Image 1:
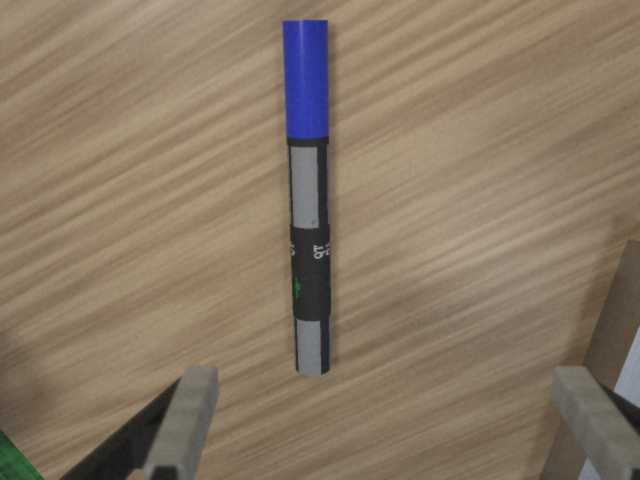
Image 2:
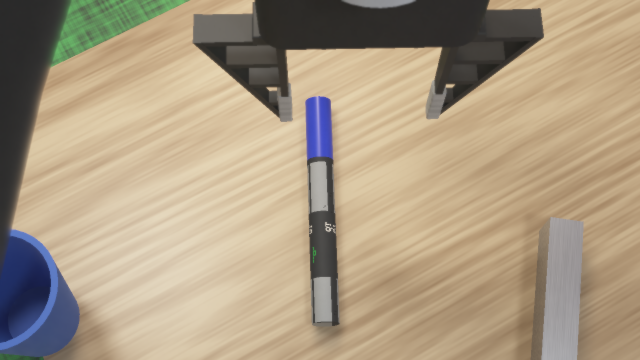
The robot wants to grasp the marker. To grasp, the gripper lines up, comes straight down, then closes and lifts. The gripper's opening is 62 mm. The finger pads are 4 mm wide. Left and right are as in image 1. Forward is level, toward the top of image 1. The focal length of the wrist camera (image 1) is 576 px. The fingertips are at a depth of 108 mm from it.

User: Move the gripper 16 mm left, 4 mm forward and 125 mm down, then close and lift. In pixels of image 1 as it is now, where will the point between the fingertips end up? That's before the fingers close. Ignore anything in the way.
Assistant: [312, 189]

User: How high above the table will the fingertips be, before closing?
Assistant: 7 mm

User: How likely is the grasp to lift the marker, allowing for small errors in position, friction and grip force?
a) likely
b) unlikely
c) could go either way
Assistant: a

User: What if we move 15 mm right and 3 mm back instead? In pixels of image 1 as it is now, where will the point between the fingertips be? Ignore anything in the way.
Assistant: [462, 396]
